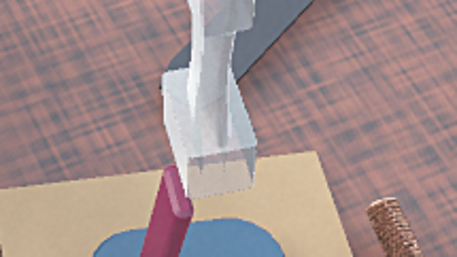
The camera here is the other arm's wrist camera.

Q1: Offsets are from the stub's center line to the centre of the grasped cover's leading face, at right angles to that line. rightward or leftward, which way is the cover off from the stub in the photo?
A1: rightward
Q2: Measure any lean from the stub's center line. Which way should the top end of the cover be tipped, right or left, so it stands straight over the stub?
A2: It should be tipped right.
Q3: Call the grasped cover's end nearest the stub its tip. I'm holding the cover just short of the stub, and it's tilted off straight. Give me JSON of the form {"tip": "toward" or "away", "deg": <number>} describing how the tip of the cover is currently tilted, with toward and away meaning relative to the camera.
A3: {"tip": "toward", "deg": 2}
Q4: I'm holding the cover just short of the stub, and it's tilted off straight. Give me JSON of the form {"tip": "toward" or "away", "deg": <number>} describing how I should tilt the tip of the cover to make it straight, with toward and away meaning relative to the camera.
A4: {"tip": "away", "deg": 2}
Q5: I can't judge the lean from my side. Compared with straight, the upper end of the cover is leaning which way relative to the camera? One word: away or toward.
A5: away
